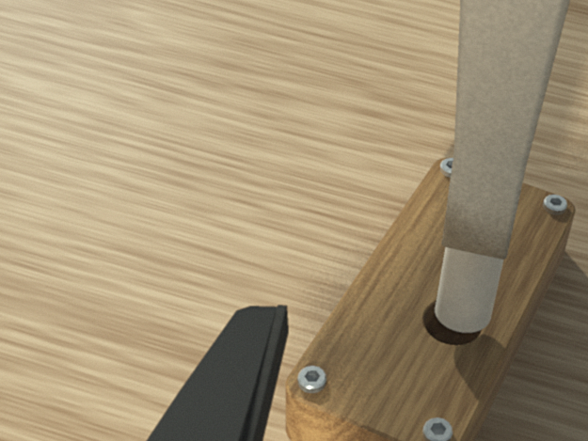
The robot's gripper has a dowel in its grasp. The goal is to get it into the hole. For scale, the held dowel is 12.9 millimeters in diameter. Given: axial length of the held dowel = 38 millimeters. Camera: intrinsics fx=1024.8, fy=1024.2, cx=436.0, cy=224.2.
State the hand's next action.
Swing the dowel's top 6.0 deg toward the viewer, pivoting on its tip. Move the dowel 1.8 mm to the left and 1.4 mm away from the viewer. Then push it straight in.
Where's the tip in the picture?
(463, 312)
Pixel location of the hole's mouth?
(453, 320)
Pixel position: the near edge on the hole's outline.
(449, 343)
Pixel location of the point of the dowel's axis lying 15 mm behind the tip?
(472, 262)
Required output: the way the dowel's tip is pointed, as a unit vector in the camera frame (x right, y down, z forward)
[-0.13, 0.78, 0.62]
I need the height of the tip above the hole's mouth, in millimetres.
5.2 mm
